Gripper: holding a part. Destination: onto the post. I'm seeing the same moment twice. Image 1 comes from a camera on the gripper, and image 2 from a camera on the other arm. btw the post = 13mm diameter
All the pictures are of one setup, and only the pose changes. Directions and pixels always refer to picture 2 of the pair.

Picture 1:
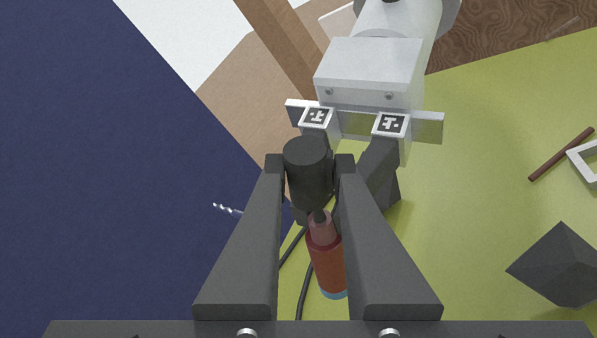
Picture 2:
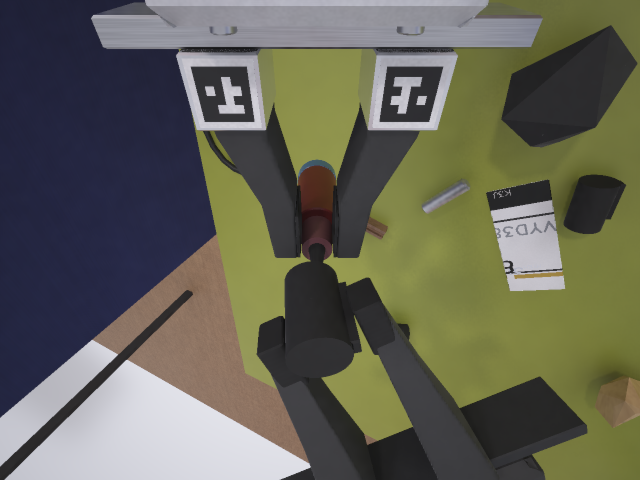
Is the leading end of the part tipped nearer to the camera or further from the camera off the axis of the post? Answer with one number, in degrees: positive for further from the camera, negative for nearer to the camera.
1

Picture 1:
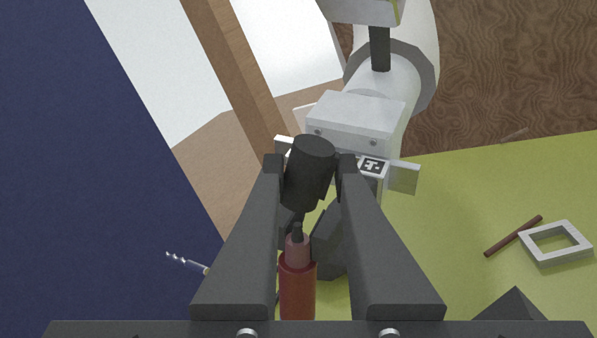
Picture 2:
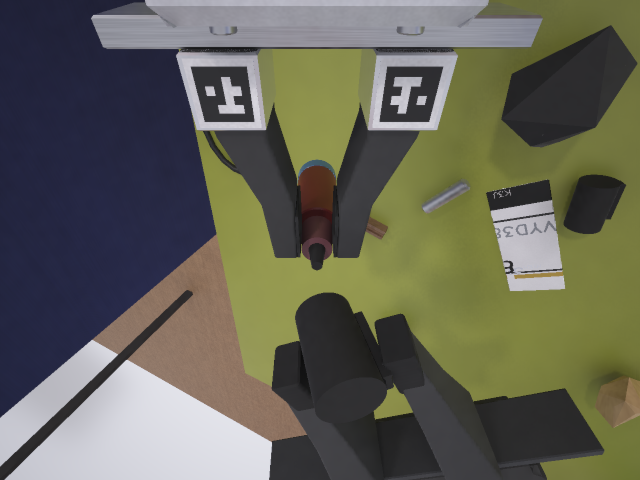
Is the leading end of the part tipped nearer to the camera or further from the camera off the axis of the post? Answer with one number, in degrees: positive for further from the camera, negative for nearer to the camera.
5

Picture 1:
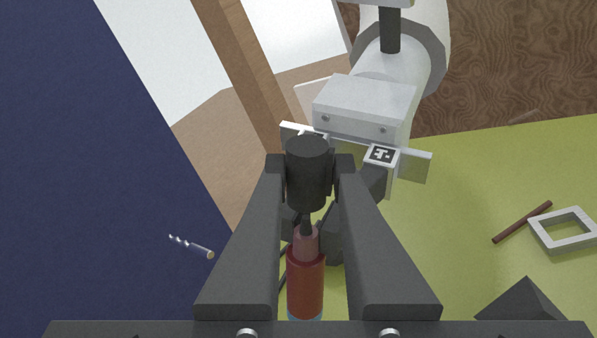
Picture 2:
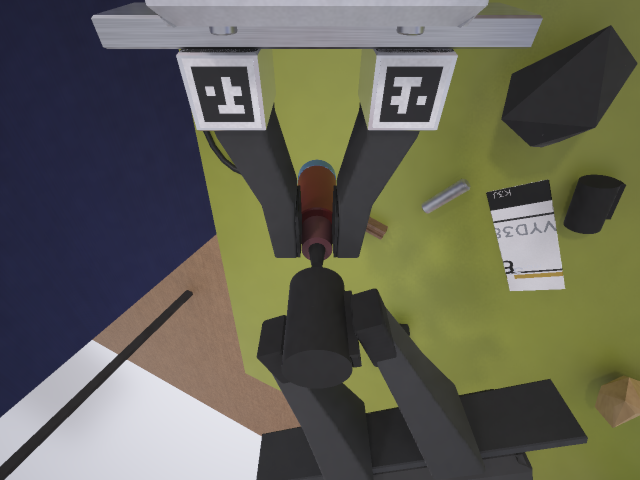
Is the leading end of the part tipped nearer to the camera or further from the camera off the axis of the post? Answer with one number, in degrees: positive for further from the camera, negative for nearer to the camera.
0

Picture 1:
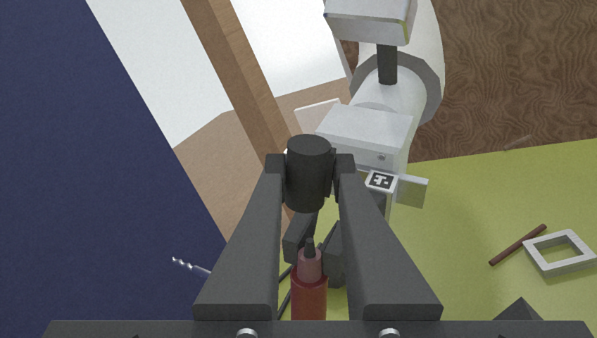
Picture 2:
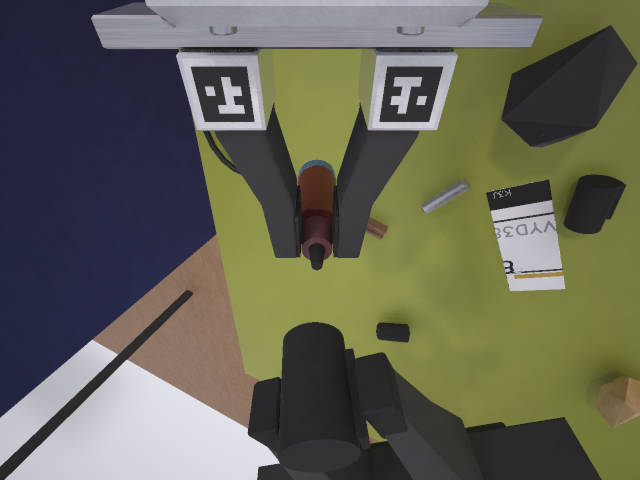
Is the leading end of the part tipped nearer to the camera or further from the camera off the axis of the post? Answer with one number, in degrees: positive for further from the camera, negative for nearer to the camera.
1

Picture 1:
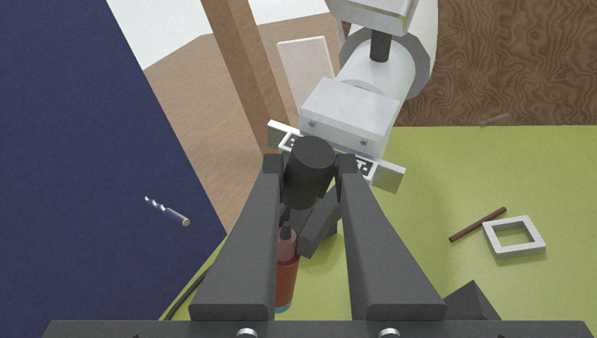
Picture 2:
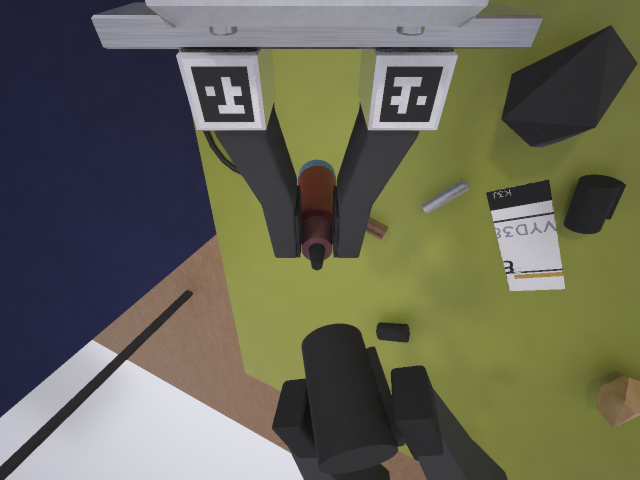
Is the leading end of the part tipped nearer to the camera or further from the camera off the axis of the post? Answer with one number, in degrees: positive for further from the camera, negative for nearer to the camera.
-4

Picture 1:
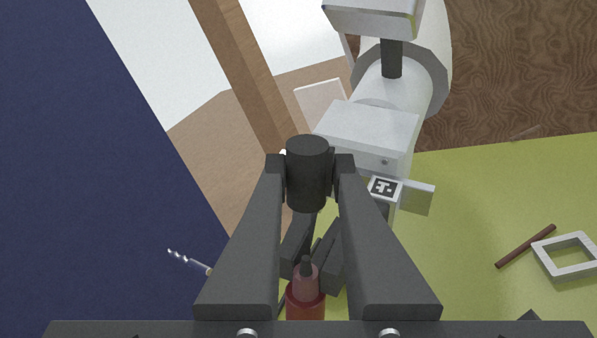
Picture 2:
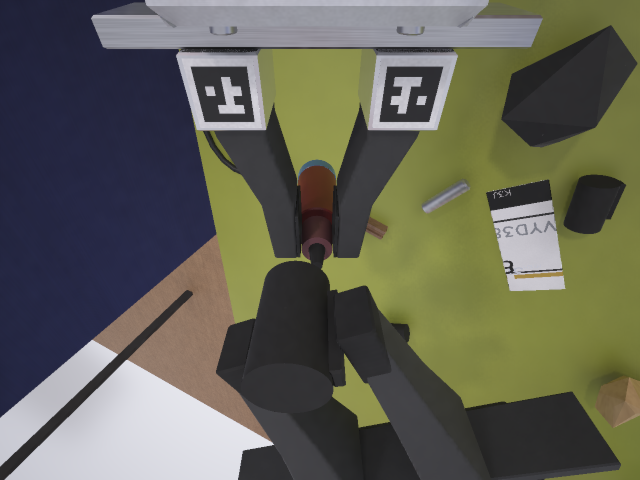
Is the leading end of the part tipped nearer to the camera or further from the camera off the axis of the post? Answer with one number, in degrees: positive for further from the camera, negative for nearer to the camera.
2
